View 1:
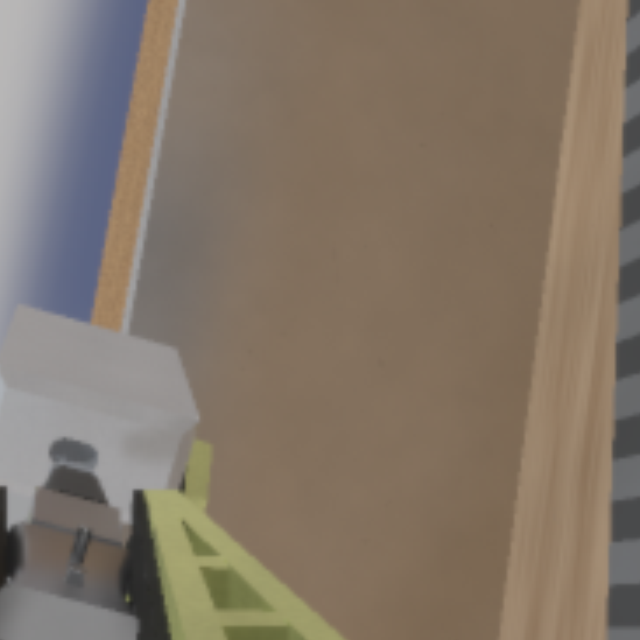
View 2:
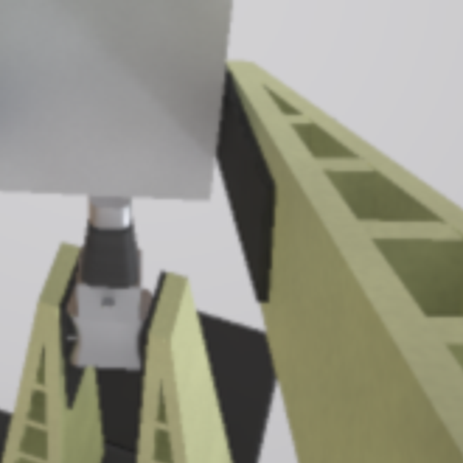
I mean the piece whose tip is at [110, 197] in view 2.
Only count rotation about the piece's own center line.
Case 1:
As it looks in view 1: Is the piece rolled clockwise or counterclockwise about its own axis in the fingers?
Clockwise

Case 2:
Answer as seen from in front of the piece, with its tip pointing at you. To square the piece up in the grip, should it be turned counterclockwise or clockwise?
Clockwise

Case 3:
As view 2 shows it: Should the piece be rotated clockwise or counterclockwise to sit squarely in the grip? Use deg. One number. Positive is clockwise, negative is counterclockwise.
14

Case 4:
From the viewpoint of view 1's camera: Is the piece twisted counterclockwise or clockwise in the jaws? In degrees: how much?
Clockwise, 14 degrees
